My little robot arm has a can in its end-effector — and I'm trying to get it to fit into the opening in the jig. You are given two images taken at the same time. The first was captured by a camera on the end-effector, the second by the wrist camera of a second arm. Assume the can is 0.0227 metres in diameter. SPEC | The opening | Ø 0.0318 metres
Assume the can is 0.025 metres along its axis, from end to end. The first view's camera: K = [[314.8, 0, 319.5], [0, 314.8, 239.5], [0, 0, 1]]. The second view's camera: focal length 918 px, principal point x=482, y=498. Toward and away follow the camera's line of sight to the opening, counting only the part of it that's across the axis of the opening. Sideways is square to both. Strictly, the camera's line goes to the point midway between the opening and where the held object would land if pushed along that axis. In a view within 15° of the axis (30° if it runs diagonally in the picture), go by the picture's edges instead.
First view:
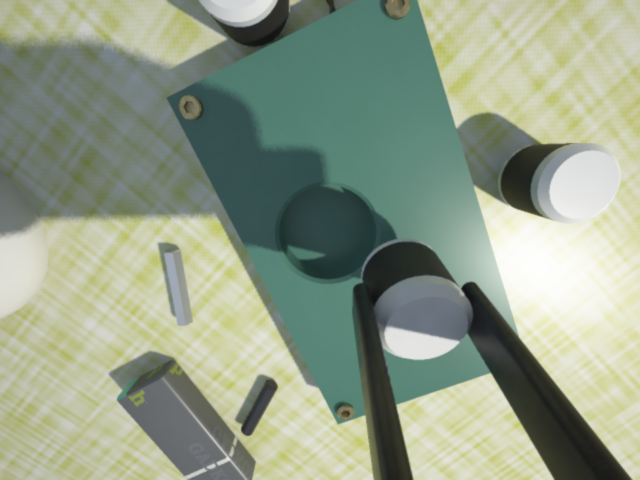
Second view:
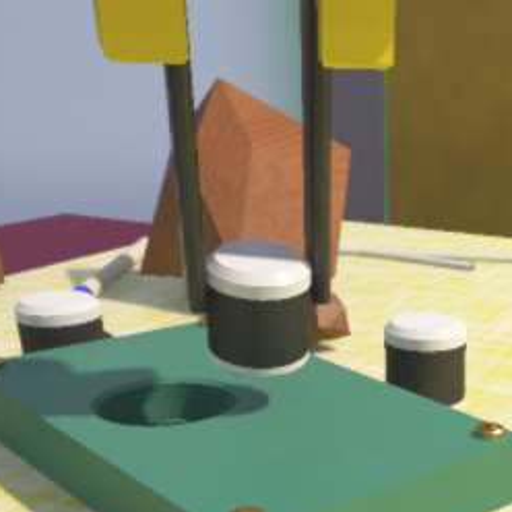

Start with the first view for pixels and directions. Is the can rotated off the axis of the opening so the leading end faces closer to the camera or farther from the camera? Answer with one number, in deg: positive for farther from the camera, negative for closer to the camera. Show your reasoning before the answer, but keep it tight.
If it were straight, the can would be seen about 25° from end-on
It's seen about 36° from end-on
Its rear end leans 36 - 25 = 11° farther from the camera, so its leading end points closer to the camera
So: -11

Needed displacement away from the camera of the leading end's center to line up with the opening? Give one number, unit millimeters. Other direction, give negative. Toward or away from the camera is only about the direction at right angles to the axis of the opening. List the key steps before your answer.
The first view: leading end at x=398, y=269, opening at x=327, y=235
The second view: leading end at x=259, y=359, opening at x=167, y=400
Let g be the gap along the axis, d the offset away from the first view's camera, and s the offset to the right in the first view
s ≈ 16.9 mm
In the first view it looks 10.9 mm out along the axis: 0.26 g + 0.92 d - 0.31 s = 10.9
In the second view it looks 7.6 mm out along the axis: 0.94 g - 0.3 d + 0.14 s = 7.6
Solving: g = 10.2 mm, d = 14.6 mm
So: -14.6
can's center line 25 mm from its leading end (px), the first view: x=425, y=329
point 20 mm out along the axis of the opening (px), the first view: x=328, y=255
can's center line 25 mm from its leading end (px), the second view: x=258, y=257
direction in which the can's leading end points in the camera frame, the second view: [-0.14, 0.80, 0.58]
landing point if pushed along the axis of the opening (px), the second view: x=262, y=401
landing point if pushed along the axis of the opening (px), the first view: x=391, y=257

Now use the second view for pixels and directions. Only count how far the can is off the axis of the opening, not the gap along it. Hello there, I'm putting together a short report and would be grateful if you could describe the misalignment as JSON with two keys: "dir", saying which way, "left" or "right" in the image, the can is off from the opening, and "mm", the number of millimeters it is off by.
{"dir": "right", "mm": 21.7}
